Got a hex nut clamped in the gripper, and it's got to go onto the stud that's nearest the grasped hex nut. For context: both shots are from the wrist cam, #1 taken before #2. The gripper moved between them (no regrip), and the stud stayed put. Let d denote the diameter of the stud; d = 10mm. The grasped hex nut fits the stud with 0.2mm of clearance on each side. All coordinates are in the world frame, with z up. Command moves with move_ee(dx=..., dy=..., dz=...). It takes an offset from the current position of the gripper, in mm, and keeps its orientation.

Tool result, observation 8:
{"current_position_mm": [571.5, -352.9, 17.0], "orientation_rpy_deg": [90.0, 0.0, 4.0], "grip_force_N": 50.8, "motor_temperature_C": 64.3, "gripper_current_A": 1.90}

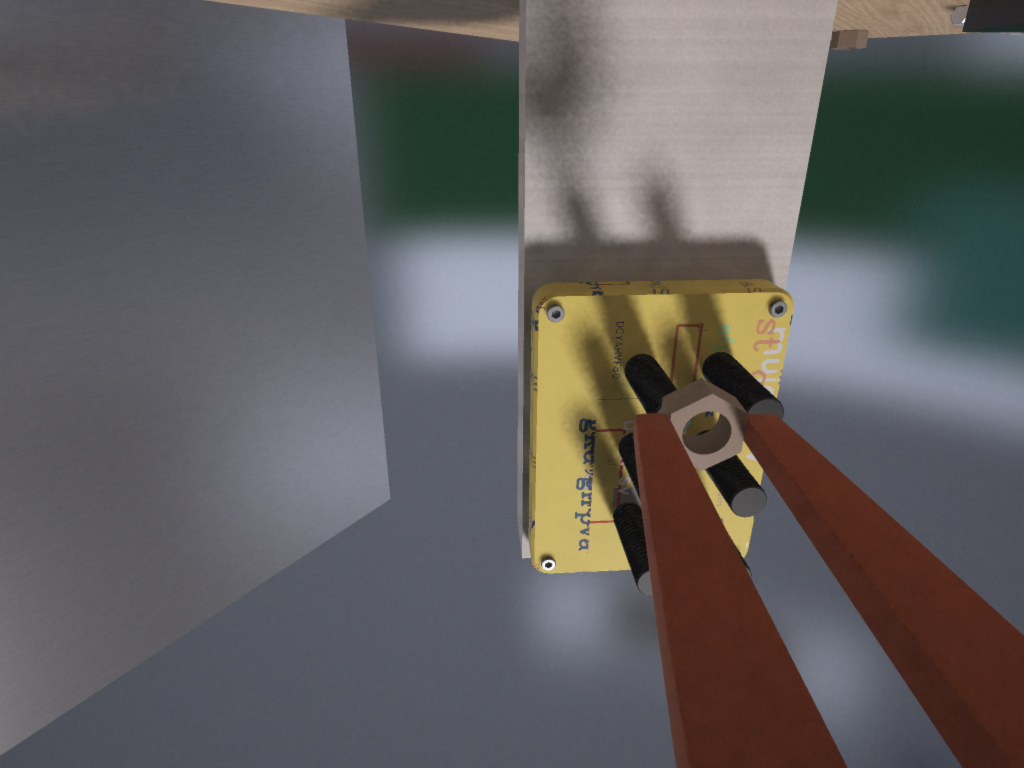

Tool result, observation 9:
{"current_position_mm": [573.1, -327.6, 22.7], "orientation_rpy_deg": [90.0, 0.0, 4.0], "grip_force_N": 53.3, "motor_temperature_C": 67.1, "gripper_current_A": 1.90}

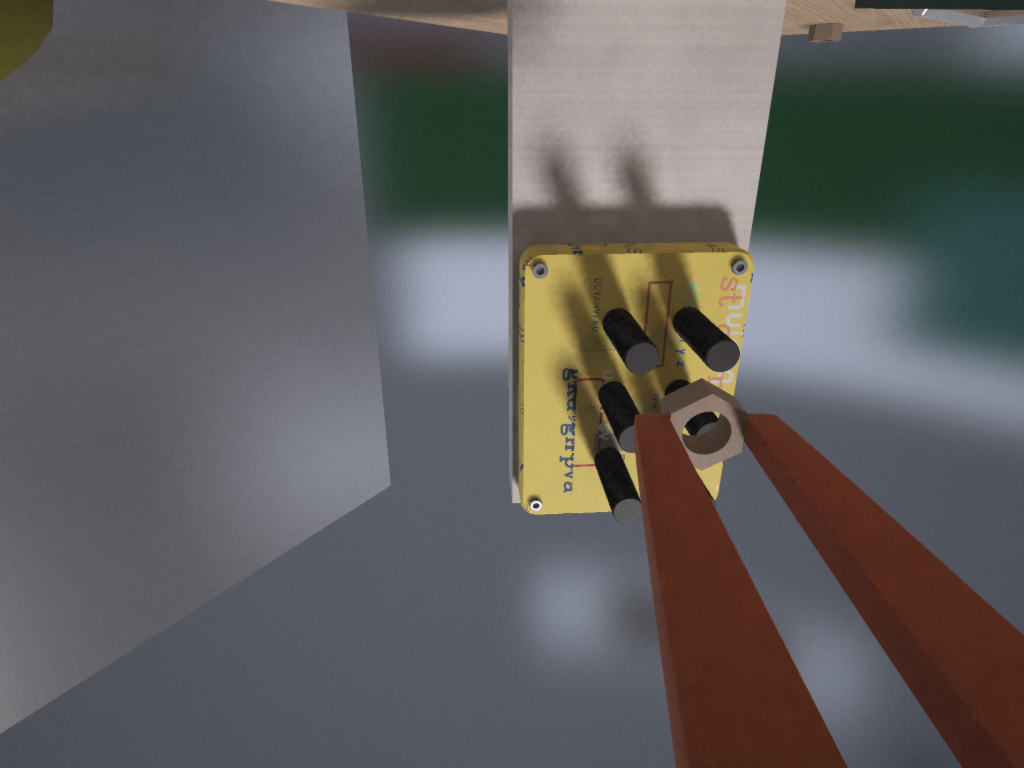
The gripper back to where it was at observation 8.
move_ee(dx=-1.6, dy=-25.3, dz=-5.7)
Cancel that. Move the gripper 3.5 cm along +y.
move_ee(dx=0.0, dy=35.0, dz=0.0)
